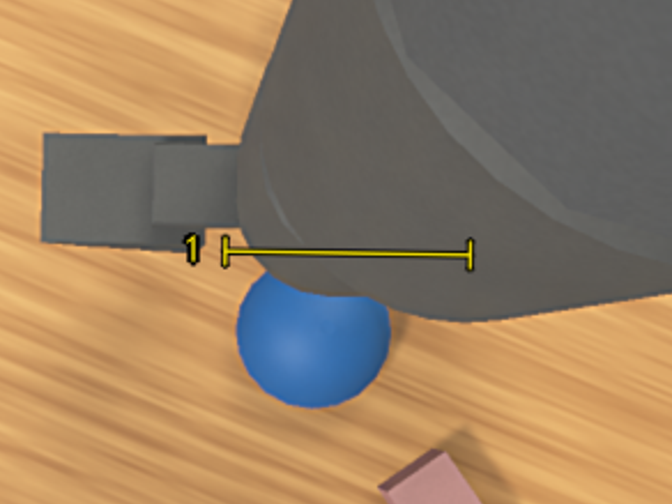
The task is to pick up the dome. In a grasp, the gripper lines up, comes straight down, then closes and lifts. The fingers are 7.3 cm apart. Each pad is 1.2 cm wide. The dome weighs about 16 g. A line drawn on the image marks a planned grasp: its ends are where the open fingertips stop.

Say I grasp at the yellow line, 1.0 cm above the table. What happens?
A finger catches its edge, and pushes it aside.
